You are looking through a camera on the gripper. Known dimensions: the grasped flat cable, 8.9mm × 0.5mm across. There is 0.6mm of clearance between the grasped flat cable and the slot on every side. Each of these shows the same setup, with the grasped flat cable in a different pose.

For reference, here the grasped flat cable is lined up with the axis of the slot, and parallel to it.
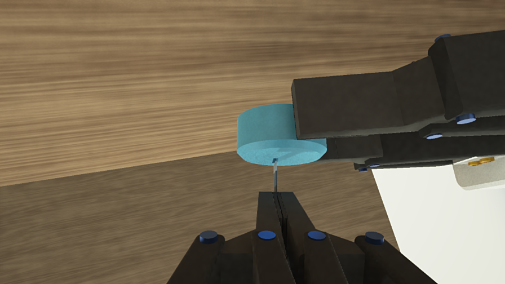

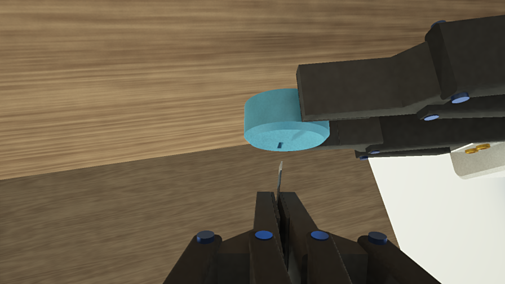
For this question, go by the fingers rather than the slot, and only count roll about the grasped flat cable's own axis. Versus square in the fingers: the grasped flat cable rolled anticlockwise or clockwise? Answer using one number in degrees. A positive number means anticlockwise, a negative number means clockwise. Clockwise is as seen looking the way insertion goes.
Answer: -0.3

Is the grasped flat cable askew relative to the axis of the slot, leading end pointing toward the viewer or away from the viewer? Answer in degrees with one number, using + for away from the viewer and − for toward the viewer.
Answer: 5.4

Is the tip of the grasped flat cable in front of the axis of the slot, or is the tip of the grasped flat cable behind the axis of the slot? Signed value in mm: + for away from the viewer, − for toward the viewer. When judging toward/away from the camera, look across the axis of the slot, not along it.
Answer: -2

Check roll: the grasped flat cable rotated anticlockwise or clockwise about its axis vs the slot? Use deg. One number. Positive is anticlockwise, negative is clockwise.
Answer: 0.0
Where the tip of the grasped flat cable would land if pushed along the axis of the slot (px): (280, 144)
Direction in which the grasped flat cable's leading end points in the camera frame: [0.12, -0.92, 0.36]

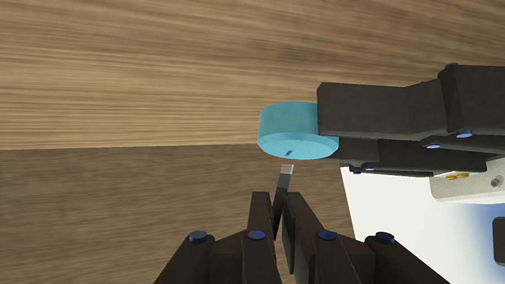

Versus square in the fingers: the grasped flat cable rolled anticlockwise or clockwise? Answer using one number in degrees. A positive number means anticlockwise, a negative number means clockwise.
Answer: -22.2

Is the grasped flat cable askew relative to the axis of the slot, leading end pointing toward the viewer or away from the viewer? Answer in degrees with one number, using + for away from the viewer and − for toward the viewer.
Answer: -6.4

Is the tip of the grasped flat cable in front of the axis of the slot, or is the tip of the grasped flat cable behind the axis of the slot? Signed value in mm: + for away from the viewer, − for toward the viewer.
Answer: -15

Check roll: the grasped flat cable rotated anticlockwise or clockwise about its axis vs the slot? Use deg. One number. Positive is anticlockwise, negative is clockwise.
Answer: -16.4
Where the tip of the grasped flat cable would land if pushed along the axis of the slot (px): (289, 144)
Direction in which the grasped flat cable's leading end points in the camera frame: [0.25, -0.96, 0.16]
